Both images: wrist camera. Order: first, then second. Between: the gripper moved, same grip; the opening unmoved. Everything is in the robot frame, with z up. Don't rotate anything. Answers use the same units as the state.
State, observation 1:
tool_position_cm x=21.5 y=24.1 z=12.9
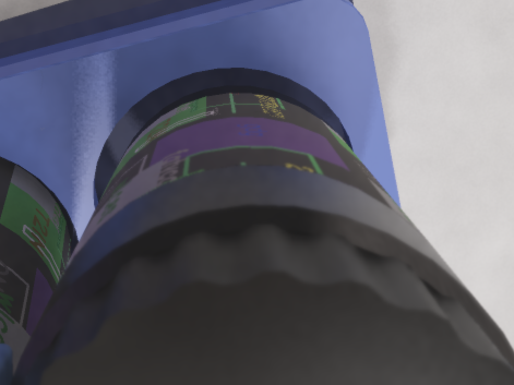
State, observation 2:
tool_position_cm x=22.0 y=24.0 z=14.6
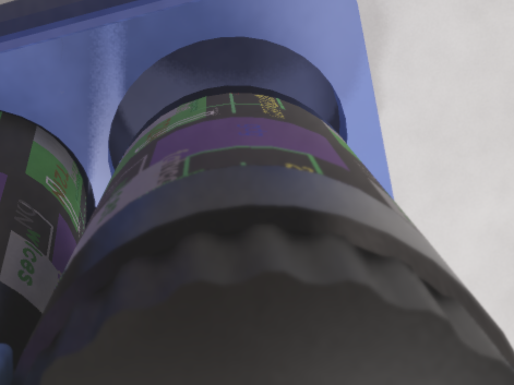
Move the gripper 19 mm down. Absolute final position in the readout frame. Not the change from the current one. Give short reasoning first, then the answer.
Now at x=22.0 y=24.0 z=14.6
Move by x=0.0 y=0.0 z=-1.9
x: 22.0 + 0.0 = 22.0
y: 24.0 + 0.0 = 24.0
z: 14.6 - 1.9 = 12.7
Final answer: x=22.0 y=24.0 z=12.7

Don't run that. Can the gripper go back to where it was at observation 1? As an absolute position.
x=21.5 y=24.1 z=12.9
